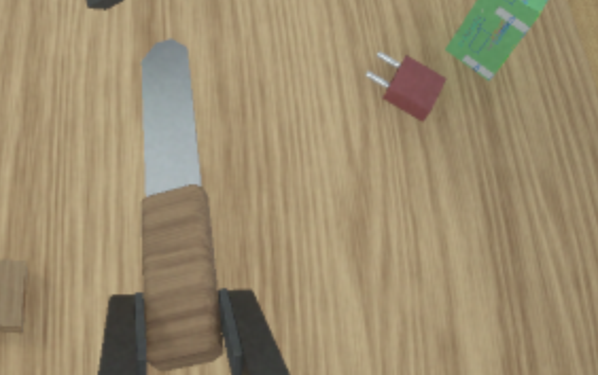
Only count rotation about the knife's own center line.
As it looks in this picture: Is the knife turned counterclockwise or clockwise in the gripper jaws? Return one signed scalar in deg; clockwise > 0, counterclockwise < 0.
-20
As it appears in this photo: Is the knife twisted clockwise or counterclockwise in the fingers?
Counterclockwise
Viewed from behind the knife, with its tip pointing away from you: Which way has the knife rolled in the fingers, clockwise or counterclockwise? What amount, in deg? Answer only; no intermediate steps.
Counterclockwise, 20°
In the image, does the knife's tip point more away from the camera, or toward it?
Away
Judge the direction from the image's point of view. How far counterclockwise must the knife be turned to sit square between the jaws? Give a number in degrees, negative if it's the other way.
-20
